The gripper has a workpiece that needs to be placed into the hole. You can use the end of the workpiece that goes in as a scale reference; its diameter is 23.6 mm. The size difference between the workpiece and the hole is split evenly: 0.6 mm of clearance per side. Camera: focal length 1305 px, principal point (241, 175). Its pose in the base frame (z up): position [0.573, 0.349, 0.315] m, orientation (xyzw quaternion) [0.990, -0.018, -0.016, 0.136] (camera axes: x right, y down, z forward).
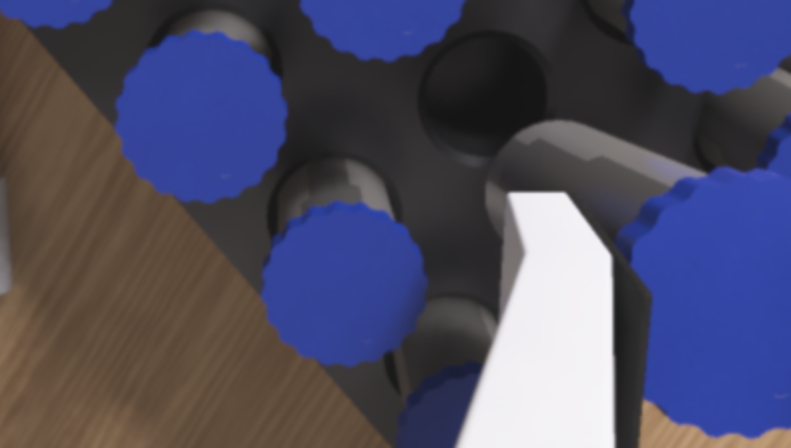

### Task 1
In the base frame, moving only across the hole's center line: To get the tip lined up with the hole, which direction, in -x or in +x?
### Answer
-x
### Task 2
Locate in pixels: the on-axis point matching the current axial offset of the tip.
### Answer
(534, 165)
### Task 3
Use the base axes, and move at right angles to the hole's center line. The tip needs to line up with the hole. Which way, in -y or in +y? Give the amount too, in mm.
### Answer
+y, 4.5 mm
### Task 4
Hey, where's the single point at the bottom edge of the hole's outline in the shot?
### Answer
(484, 158)
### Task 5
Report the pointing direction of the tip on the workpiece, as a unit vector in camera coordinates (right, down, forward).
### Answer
[-0.04, -0.16, 0.99]
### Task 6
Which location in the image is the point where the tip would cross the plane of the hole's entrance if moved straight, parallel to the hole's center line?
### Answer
(504, 120)
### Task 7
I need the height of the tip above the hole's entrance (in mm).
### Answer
50.4 mm
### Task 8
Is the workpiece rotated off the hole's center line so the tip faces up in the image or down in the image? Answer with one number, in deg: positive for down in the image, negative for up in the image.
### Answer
+7
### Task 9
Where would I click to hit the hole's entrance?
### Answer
(487, 99)
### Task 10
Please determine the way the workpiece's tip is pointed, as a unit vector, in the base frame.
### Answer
[-0.07, -0.11, -0.99]
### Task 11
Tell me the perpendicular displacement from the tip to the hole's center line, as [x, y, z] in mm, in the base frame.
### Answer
[-3.4, 4.5, 0.0]
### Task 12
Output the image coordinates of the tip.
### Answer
(554, 190)
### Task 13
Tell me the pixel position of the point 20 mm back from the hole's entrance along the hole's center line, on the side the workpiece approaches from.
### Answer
(504, 122)
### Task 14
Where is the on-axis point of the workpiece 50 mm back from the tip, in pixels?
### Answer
(661, 256)
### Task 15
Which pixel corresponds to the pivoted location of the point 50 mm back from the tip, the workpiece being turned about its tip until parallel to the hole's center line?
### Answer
(633, 299)
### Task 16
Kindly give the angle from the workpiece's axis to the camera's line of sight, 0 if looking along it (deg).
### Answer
18°
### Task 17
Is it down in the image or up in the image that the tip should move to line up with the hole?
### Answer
Up
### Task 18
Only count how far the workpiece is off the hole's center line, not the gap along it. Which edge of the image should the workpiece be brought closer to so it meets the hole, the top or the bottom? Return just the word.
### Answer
top
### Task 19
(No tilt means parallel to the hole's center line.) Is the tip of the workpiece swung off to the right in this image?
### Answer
No.
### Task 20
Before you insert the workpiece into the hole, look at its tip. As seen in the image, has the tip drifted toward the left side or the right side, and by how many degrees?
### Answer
The left side, 4 degrees
